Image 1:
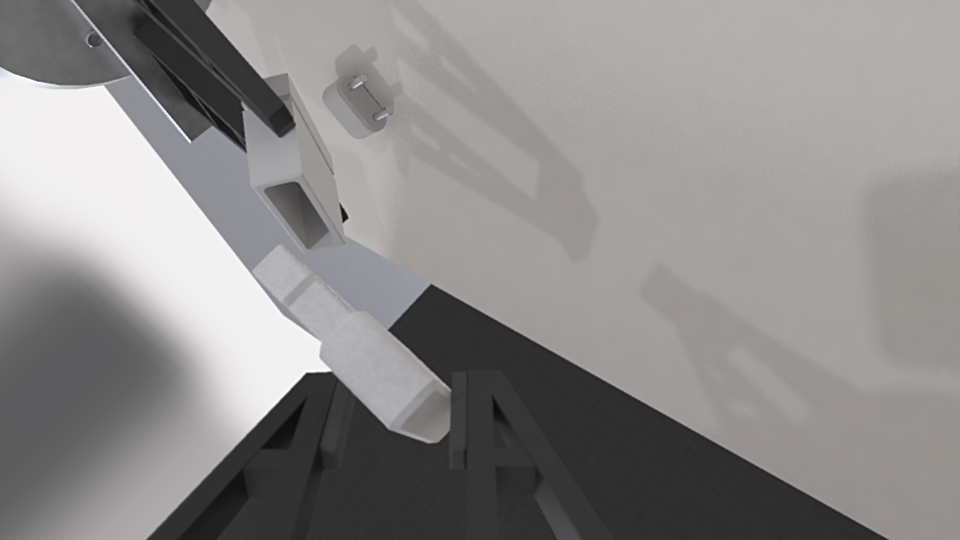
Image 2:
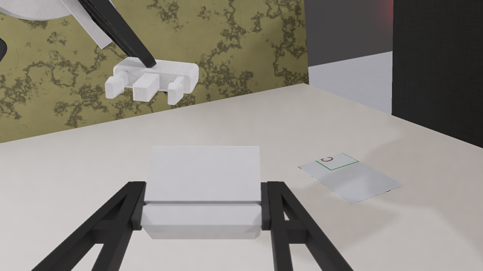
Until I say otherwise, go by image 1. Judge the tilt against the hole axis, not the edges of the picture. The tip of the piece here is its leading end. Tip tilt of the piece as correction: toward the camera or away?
As correction, the tip should be tilted 6° toward the camera.
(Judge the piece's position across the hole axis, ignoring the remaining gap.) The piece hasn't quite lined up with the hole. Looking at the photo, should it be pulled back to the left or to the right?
It should be pulled back to the right.
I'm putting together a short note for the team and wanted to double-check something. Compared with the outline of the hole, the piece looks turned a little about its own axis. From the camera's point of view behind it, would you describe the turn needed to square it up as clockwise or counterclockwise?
Clockwise
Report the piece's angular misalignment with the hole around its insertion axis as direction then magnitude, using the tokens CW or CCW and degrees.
CCW 4
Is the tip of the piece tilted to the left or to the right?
The tip is tilted to the left.
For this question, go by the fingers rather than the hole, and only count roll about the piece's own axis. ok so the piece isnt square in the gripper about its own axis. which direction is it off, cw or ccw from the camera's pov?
ccw
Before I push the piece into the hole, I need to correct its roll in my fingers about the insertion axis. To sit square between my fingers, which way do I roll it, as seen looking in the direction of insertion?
Clockwise
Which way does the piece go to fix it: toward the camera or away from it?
Away from the camera, 25.1 mm.
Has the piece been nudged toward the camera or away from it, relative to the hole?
Toward it
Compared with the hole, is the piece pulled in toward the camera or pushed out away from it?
Pulled in
